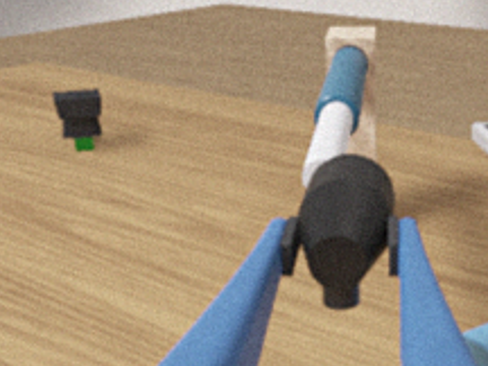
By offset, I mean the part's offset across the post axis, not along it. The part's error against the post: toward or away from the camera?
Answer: Toward
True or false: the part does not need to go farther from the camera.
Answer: False
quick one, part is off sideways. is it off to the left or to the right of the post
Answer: to the right
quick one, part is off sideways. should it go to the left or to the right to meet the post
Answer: to the left
